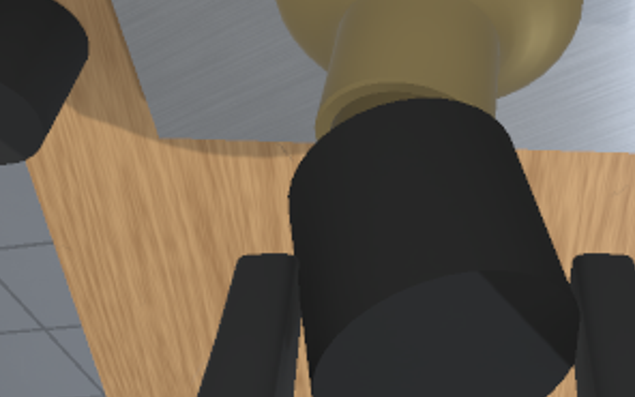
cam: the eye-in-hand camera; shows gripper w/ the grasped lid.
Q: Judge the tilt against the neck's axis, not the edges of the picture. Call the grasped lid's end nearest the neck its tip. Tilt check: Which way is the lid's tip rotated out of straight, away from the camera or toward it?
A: The tip is rotated 7° away from the camera.
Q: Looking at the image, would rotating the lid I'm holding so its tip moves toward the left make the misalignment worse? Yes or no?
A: Yes
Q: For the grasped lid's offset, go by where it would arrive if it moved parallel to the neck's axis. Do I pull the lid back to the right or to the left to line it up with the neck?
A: left
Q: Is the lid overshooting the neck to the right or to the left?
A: right
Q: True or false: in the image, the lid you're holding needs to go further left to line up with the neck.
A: True
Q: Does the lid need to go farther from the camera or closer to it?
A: Farther from the camera, by 4 mm.
